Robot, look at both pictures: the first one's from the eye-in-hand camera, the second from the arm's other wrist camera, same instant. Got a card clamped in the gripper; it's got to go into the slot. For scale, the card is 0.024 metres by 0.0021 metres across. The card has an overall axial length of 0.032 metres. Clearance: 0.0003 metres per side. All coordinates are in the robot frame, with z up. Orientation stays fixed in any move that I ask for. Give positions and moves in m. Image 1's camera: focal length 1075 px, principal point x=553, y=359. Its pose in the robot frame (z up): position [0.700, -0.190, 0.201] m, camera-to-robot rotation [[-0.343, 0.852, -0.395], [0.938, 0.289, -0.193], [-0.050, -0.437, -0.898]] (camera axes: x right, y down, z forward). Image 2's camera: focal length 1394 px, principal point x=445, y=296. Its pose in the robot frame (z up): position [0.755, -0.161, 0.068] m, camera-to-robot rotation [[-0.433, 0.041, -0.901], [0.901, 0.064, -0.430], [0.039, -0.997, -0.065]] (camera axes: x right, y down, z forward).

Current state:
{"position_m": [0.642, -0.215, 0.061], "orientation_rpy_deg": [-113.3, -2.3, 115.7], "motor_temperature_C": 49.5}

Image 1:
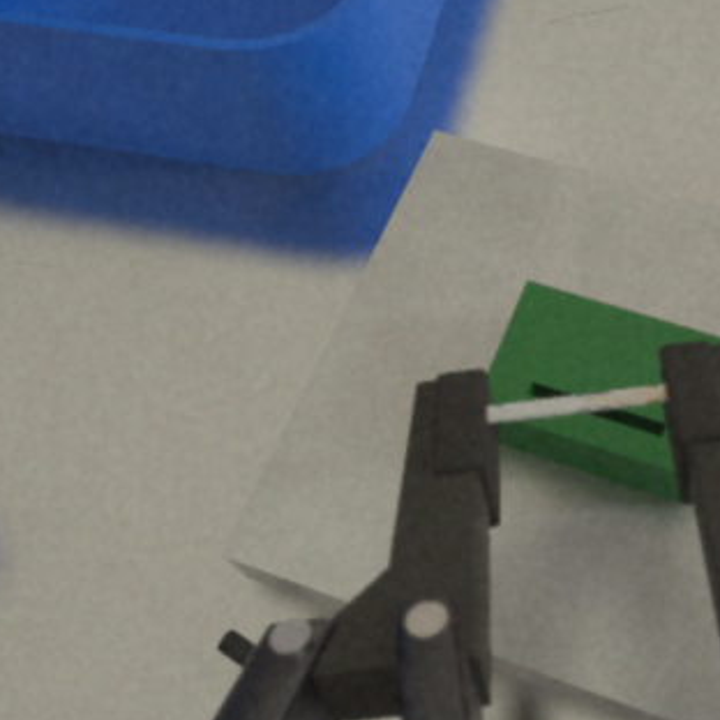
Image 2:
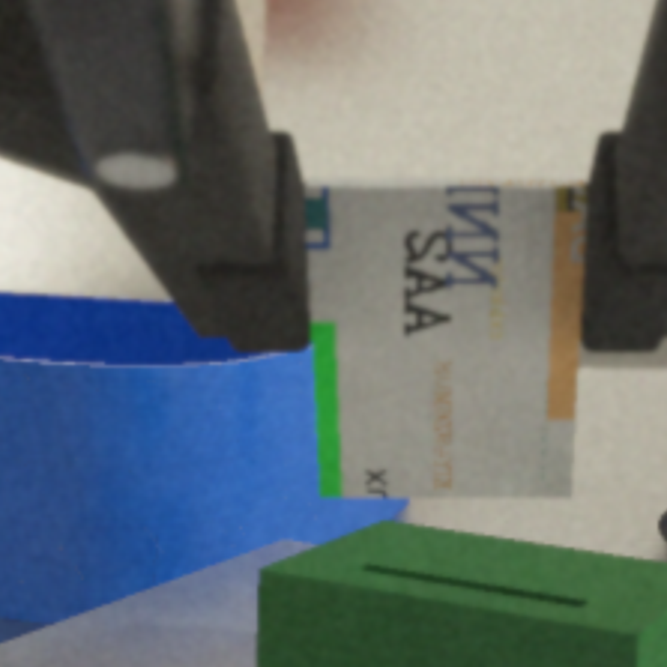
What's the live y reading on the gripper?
-0.215
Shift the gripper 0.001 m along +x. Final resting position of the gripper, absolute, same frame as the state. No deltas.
[0.643, -0.215, 0.061]
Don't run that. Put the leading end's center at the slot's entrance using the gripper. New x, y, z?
[0.638, -0.214, 0.051]
